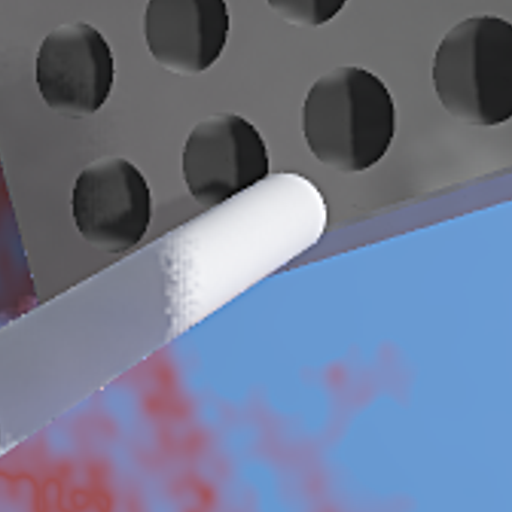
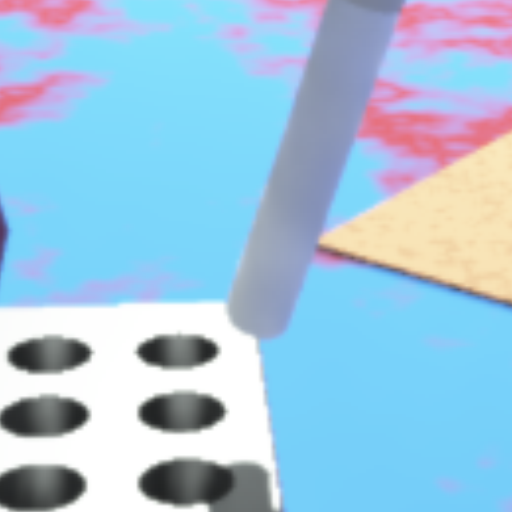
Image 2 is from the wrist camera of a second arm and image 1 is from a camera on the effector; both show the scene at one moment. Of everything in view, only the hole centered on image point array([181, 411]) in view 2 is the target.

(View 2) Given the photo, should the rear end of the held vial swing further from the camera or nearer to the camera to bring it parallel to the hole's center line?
further
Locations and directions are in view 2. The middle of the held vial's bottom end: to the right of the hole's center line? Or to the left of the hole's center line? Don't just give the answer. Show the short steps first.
Tip at (254, 321), hole at (181, 411)
Gap along the axis ≈ 13.4 mm
Pushed straight in, it lands at (253, 416)
Its miss has a component of 72.2 px to the right
Scale that way ≈ 7.9 px/mm
Offset = 72.2 / 7.9 = 9.1 mm
So: right
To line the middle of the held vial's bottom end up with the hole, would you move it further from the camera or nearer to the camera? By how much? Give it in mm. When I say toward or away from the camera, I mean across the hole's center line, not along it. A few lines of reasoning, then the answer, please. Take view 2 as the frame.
View 2: tip at (254, 321), hole at (181, 411)
View 1: tip at (294, 208), hole at (348, 119)
Let g be the gap along the axis, d the offset away from view 2's camera, and s the offset to the right in view 2
s ≈ 9.1 mm
In view 2 it looks 10.9 mm out along the axis: 0.88 g + 0.48 d - 0.01 s = 10.9
In view 1 it looks 5.4 mm out along the axis: 0.47 g - 0.85 d - 0.24 s = 5.4
Solving: g = 13.3 mm, d = -1.5 mm
So: further, 1.5 mm
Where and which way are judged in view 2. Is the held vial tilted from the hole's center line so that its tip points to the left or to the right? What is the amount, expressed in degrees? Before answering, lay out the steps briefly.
Tip at (254, 321)
30 mm back along its center line: (325, 116)
If it were straight, that would be at (257, 93)
The difference has a component of 67.5 px to the right
At about 8.51 px/mm, that's 67.5 / 8.51 = 7.9 mm
Its rear end leans asin(7.9 / 30) = 15° that way, so its tip points to the left
So: left, 15°
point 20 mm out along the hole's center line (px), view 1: (251, 117)
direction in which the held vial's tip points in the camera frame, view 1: [0.42, -0.35, 0.83]
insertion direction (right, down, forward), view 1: [0.38, -0.07, 0.92]
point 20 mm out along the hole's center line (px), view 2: (180, 268)
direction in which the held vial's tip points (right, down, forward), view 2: [-0.32, 0.83, 0.45]
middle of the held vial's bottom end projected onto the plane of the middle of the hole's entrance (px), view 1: (355, 201)
